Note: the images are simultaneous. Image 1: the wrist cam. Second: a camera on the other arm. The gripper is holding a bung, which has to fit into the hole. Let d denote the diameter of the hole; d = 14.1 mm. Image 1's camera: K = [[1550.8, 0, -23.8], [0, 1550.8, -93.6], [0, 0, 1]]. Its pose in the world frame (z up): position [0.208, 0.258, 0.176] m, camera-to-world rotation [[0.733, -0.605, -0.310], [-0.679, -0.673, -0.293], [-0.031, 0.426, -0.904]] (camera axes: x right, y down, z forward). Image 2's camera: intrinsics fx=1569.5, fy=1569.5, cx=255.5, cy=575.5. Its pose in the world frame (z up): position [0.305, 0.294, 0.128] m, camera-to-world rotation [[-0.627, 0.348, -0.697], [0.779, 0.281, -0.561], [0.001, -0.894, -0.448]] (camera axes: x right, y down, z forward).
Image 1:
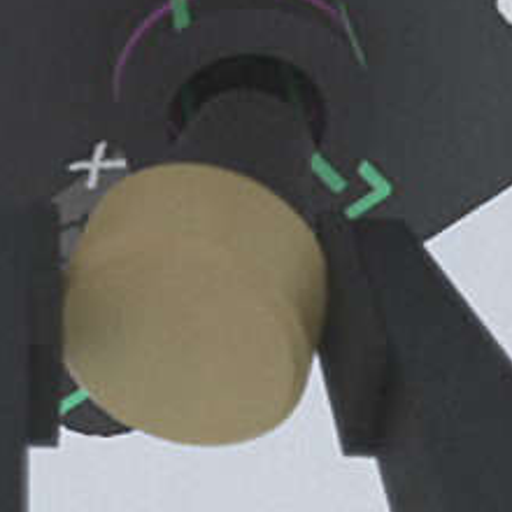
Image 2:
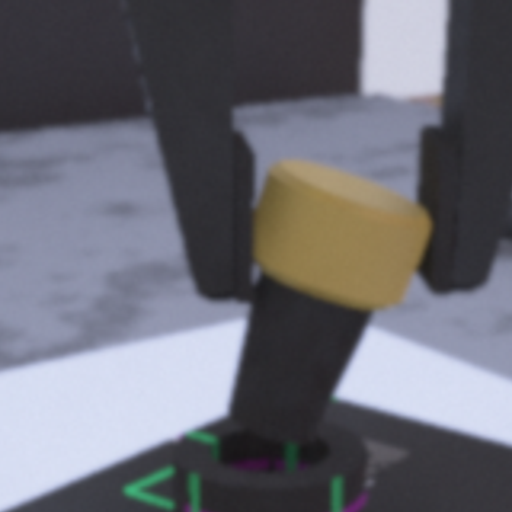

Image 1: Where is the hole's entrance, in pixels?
[246, 122]

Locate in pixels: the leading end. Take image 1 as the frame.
[251, 142]

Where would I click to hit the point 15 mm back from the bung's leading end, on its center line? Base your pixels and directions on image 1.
[214, 242]

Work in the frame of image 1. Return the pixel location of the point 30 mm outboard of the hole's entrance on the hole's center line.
[300, 355]

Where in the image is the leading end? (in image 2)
[269, 423]

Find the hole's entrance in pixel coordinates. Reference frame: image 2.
[269, 449]

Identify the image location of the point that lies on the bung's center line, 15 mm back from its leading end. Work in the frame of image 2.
[312, 302]

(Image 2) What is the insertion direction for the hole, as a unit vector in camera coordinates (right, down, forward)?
[0.00, 0.89, 0.45]

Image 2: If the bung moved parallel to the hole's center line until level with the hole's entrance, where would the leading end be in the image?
[269, 449]

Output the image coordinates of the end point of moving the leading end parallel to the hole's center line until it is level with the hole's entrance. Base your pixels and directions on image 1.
[246, 122]

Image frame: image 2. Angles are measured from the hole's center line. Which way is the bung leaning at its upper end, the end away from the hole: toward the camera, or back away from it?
Back away from it

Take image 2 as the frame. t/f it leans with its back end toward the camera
false
